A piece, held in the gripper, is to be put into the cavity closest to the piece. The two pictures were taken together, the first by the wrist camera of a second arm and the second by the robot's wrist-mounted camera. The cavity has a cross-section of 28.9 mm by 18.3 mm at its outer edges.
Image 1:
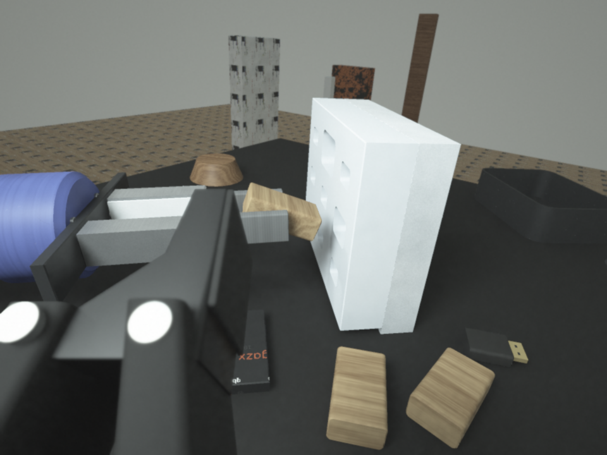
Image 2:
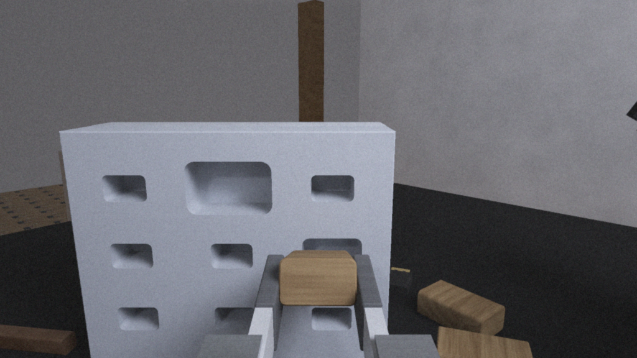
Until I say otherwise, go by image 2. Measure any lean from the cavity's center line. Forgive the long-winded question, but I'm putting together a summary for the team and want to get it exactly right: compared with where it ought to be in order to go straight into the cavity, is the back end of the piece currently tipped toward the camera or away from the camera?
Toward
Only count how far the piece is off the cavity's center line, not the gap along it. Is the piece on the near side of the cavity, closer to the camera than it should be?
Yes
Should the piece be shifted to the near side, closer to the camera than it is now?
No
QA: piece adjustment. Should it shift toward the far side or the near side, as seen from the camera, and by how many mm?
Far side, 0.8 mm
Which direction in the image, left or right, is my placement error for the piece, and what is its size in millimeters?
Left, 5.9 mm
